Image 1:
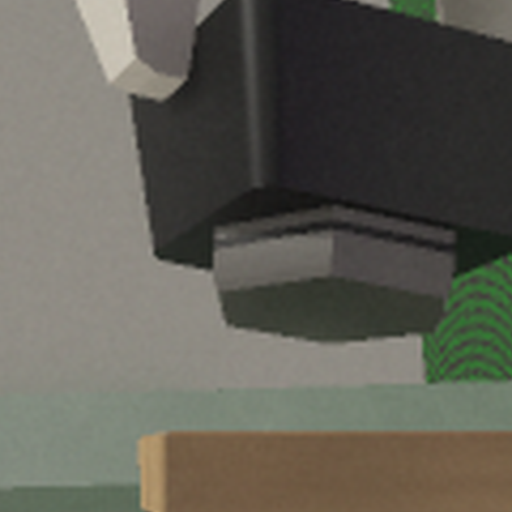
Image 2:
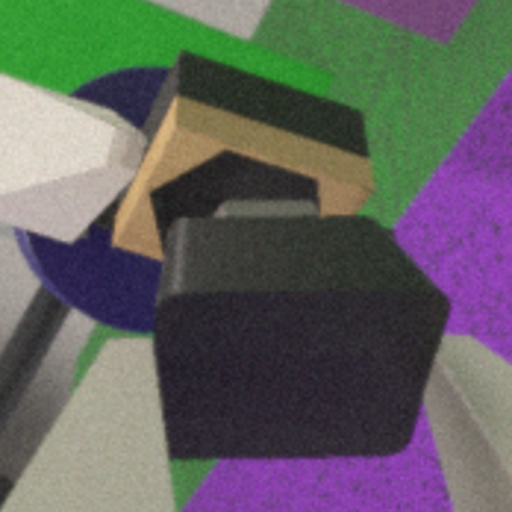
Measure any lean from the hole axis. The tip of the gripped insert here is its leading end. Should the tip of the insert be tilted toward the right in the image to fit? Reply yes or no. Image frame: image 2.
yes
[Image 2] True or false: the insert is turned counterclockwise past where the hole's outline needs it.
True
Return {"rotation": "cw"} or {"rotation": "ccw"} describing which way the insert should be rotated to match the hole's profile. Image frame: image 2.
{"rotation": "cw"}
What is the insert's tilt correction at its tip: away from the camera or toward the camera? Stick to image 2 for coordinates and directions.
The tip needs 7° toward the camera.
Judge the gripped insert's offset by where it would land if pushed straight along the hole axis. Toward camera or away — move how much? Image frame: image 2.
4.4 mm away from the camera.
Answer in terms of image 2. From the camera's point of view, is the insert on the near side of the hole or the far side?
The near side.
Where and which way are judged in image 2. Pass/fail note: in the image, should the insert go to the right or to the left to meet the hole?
To the left
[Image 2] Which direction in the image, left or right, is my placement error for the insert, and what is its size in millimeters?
Right, 3.9 mm
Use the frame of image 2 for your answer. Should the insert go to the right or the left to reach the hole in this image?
The left
